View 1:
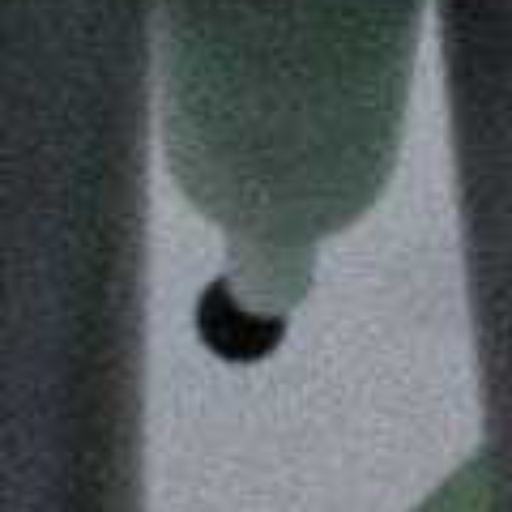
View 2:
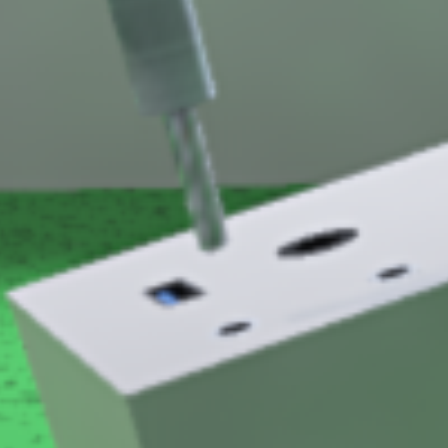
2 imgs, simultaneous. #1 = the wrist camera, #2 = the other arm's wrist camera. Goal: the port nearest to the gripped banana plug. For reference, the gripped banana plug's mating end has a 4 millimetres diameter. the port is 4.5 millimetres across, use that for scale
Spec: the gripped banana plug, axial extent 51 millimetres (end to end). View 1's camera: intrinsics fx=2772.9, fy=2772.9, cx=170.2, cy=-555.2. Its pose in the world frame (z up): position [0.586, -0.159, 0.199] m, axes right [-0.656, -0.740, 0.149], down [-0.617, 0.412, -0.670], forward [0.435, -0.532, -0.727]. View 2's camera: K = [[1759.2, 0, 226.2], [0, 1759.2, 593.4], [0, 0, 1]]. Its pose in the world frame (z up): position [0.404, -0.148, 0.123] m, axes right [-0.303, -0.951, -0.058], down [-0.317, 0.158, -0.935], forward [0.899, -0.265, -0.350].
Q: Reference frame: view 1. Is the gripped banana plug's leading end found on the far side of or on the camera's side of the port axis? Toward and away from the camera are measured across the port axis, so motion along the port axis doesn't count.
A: Camera's side
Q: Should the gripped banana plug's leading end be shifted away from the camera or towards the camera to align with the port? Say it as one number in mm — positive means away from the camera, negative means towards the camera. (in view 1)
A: 1
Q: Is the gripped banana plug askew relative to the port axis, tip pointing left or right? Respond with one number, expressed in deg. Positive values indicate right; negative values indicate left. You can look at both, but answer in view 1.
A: 0
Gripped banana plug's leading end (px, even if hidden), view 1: [270, 275]
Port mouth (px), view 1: [241, 317]
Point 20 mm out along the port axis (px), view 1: [247, 167]
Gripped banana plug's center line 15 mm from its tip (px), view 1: [278, 152]
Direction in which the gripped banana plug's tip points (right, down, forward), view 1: [0.01, 0.57, 0.82]
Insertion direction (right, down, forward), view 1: [0.01, 0.57, 0.82]
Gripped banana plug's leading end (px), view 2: [215, 249]
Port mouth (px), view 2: [234, 328]
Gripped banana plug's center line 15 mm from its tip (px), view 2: [183, 129]
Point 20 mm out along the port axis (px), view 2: [193, 175]
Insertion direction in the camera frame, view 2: [0.25, 0.88, 0.40]
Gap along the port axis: 11 mm
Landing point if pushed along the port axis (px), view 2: [237, 331]
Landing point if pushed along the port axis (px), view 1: [265, 350]
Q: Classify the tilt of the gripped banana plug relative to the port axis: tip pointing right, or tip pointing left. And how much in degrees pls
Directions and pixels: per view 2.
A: 0°
